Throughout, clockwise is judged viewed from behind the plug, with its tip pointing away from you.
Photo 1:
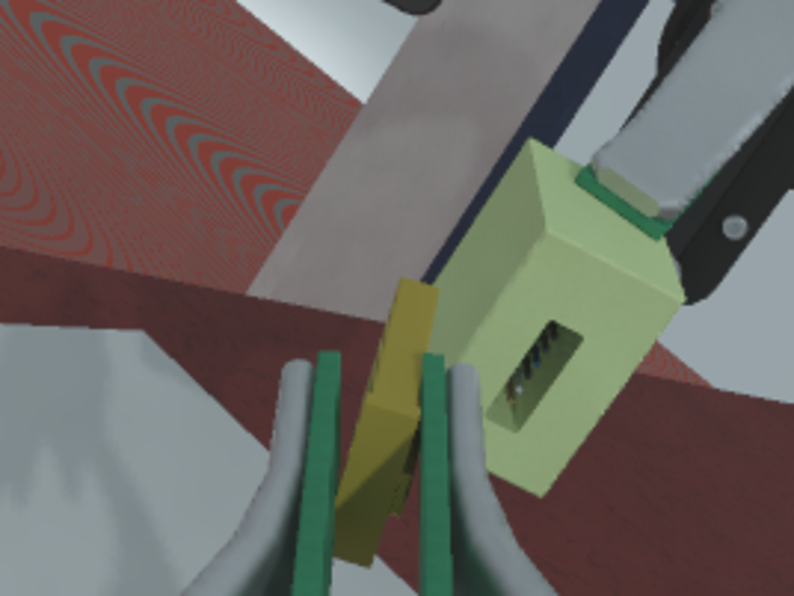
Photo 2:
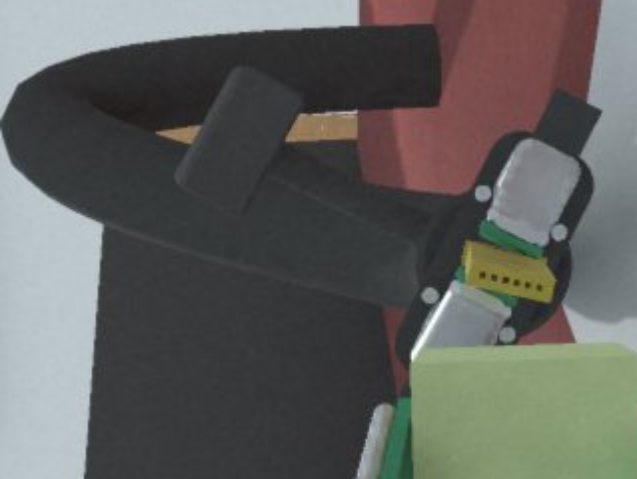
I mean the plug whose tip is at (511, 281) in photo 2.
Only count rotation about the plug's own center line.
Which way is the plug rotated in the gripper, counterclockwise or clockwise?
clockwise
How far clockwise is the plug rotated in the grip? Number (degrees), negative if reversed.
15
